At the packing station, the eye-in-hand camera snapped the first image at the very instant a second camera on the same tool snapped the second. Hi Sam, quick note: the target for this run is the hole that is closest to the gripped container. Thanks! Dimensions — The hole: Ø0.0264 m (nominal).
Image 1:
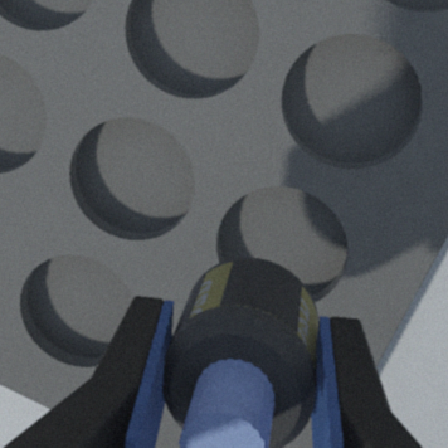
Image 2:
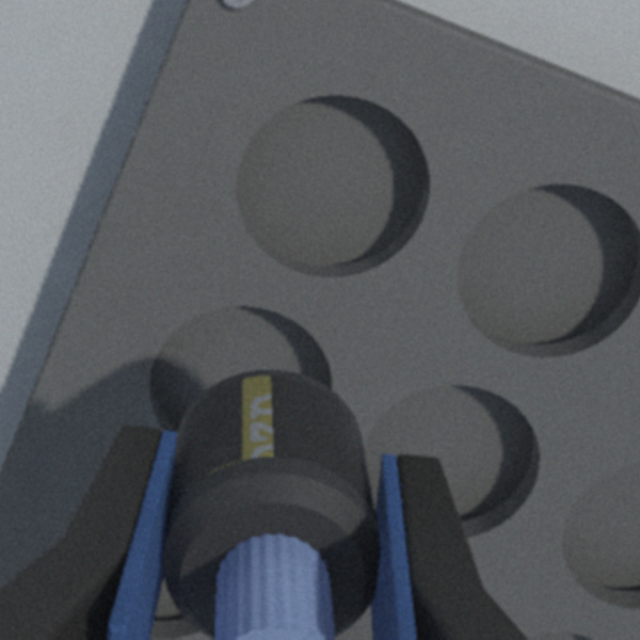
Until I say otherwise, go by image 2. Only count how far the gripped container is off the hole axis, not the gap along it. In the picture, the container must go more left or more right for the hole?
More left
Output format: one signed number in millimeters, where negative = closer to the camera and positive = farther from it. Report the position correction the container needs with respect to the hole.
3.8
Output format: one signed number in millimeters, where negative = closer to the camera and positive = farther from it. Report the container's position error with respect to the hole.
-3.8
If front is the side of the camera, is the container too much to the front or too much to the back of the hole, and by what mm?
Too much to the front, 3.8 mm.
